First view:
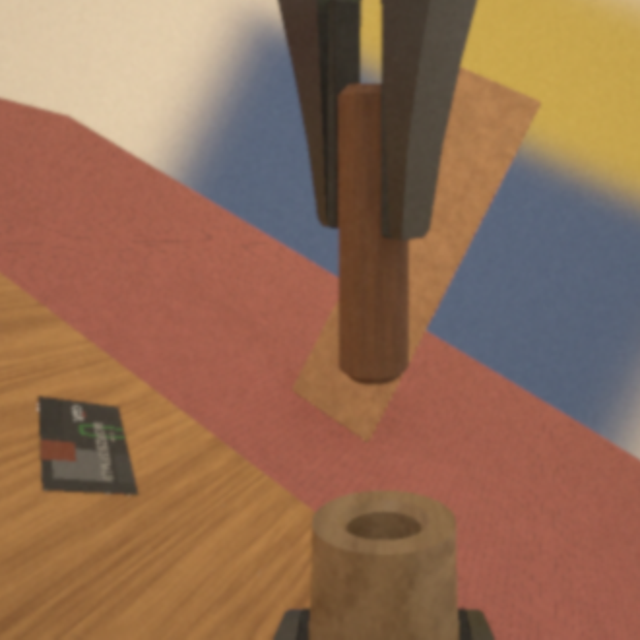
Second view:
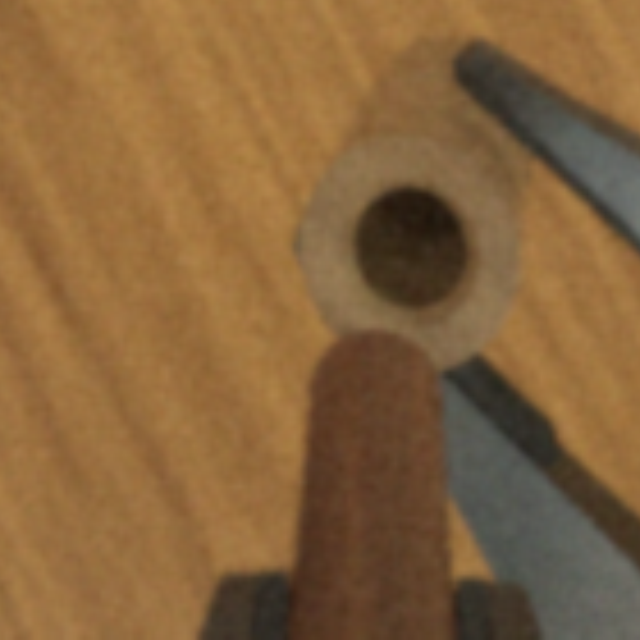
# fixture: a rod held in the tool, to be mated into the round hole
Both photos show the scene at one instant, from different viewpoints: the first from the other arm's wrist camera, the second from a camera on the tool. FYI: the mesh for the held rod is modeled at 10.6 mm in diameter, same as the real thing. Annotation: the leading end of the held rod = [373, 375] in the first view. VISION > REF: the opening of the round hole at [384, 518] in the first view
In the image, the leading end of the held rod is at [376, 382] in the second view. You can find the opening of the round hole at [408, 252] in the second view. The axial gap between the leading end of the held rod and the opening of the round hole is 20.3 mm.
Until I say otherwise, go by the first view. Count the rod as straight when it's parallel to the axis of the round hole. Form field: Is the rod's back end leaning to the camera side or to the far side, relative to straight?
The back end leans 11° to the camera side.
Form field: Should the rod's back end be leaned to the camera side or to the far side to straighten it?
The back end should be leaned 11° to the far side.
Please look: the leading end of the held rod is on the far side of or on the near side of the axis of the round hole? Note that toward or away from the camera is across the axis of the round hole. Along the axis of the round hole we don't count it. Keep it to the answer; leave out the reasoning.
Near side
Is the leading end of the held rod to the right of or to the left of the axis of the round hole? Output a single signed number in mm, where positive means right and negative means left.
-2
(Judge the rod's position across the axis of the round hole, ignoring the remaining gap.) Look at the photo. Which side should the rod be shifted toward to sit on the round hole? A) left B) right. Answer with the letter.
B
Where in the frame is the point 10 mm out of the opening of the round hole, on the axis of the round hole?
[384, 445]
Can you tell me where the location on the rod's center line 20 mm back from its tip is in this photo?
[373, 242]
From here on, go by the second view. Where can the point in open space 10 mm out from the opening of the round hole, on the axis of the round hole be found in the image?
[393, 298]
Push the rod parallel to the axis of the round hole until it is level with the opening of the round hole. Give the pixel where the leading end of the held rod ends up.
[408, 275]
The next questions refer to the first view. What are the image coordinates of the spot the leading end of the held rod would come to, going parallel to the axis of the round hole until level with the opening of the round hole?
[373, 522]
